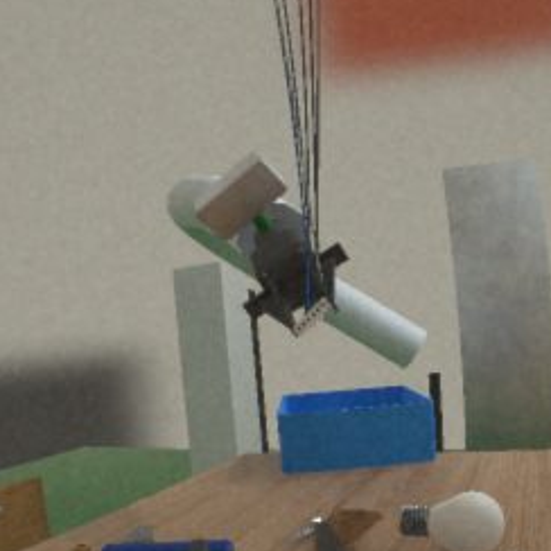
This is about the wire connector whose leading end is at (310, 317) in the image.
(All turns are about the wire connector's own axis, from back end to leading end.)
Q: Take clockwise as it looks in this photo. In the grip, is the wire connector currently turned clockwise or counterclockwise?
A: Counterclockwise
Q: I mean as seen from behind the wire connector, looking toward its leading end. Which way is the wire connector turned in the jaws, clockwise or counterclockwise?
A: Clockwise
